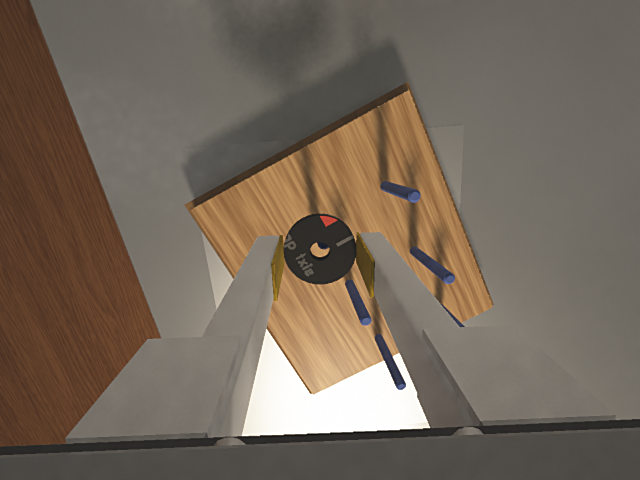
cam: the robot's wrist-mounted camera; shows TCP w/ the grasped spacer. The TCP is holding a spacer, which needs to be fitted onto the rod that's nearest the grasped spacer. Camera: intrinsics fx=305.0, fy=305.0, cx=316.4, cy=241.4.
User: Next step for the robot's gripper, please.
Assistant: Tilt the spacer's rear end 5° right, pivoting on its leading end. Move the spacer 3.0 mm right. Then guide it straight on.
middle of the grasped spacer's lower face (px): (319, 247)
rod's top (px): (324, 243)
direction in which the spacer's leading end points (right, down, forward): [0.00, -0.32, 0.95]
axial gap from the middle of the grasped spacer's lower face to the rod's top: 5.3 mm
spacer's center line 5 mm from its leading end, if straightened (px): (320, 250)
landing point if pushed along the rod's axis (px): (319, 245)
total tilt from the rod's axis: 5°
